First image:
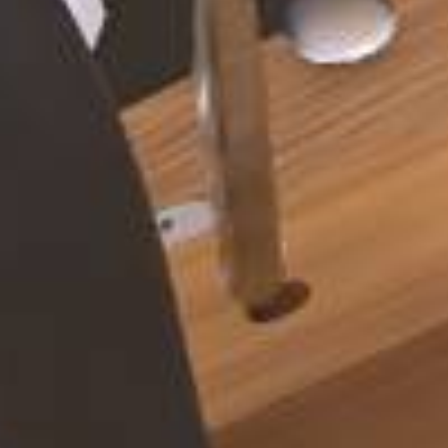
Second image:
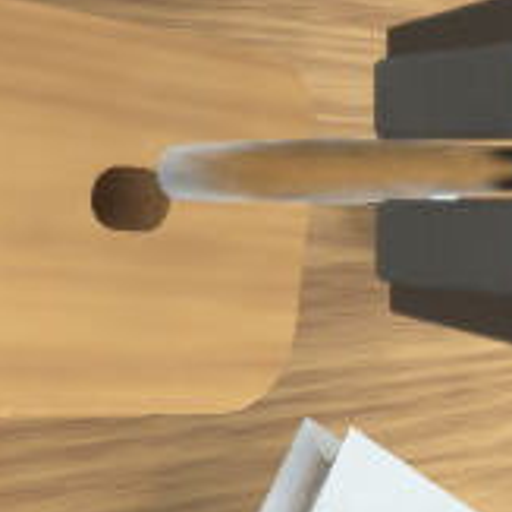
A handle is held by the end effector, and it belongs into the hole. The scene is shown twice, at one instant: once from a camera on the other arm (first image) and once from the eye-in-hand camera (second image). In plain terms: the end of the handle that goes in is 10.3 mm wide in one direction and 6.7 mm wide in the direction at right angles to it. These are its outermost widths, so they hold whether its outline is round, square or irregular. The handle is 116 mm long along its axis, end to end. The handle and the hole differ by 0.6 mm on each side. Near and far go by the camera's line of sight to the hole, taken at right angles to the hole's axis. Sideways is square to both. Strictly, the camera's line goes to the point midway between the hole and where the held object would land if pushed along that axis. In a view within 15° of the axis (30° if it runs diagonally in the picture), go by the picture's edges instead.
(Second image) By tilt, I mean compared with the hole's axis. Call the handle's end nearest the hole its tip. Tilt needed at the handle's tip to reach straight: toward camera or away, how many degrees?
Toward, 12°

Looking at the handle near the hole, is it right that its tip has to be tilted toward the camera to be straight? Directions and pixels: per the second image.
Yes

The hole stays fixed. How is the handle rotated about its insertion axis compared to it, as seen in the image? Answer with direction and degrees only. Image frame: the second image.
counterclockwise 7 degrees

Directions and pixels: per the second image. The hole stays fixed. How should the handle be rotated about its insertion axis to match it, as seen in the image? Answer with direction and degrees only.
clockwise 7 degrees

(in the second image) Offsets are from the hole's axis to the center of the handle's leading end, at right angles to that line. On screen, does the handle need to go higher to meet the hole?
No

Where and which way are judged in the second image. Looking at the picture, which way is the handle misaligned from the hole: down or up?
Up

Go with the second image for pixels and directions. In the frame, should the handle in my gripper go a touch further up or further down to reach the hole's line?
down

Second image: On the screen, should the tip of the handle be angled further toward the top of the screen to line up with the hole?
Yes

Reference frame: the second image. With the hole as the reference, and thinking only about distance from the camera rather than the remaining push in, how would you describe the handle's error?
Further from the camera than the target

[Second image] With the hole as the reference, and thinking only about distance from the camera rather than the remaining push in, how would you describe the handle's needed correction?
Closer to the camera

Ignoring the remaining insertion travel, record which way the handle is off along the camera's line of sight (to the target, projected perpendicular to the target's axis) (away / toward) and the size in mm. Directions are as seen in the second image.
Away, 3.0 mm
